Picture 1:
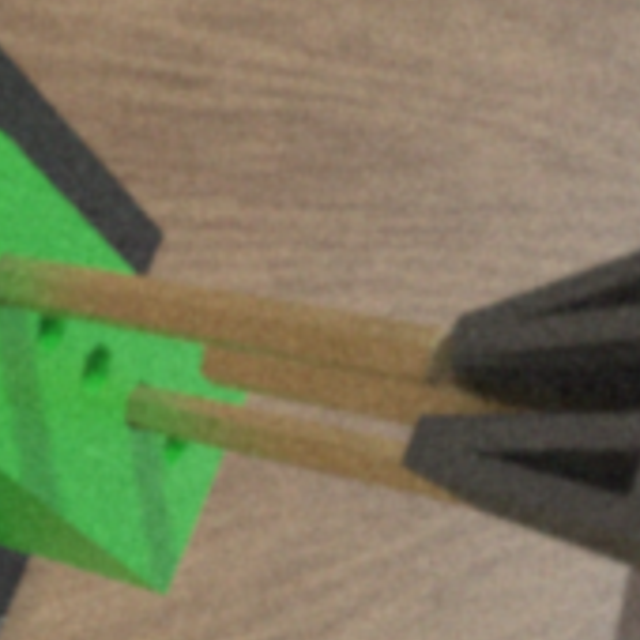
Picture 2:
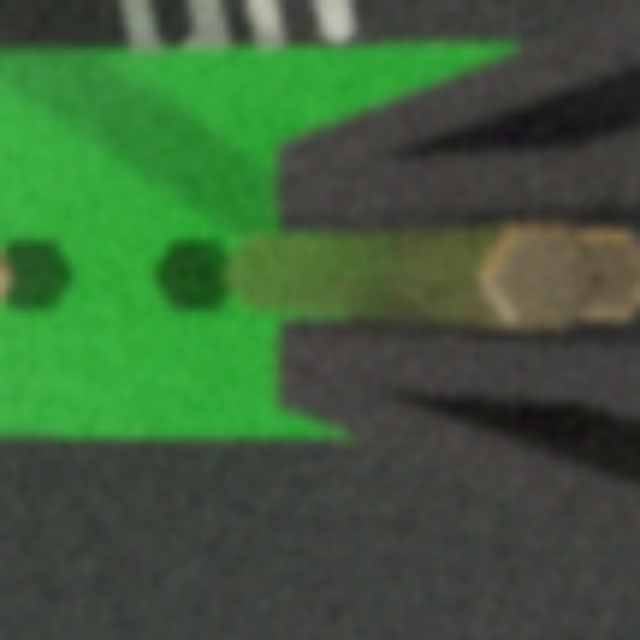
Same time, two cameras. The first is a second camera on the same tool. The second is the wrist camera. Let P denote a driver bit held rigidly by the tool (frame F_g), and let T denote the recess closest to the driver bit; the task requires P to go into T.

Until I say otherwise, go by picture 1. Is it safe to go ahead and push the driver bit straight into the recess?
Yes. It's lined up and straight, so push it straight in.
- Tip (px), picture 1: [211, 358]
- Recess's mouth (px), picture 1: [52, 325]
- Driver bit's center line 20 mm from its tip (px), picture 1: [454, 405]
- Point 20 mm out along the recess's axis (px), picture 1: [259, 366]
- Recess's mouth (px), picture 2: [196, 275]
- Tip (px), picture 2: [266, 273]
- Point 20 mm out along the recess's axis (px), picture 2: [284, 275]
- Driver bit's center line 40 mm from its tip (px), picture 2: [516, 276]
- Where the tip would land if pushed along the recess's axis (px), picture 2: [198, 273]
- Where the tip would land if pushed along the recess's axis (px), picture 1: [51, 326]
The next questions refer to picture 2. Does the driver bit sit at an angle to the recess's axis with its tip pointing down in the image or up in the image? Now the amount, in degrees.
Up, 0.3 degrees
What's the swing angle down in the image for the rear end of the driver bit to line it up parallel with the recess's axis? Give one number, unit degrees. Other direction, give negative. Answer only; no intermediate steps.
-0.3
